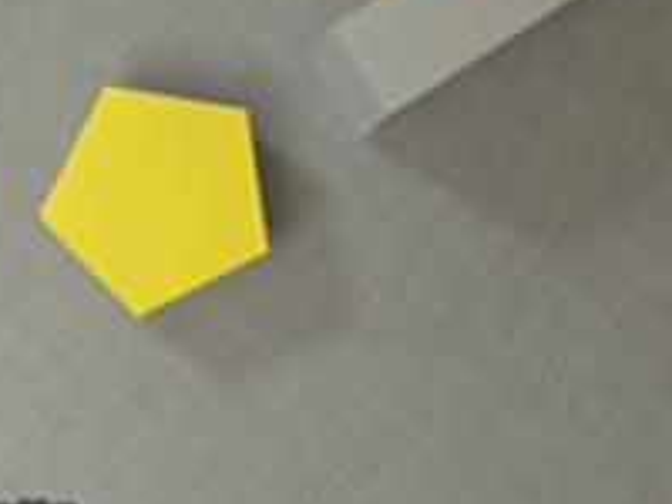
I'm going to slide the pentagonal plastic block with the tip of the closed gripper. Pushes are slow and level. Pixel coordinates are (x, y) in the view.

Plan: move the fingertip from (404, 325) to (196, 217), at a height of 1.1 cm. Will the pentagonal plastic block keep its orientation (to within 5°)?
Yes.

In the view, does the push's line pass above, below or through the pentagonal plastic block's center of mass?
Through it
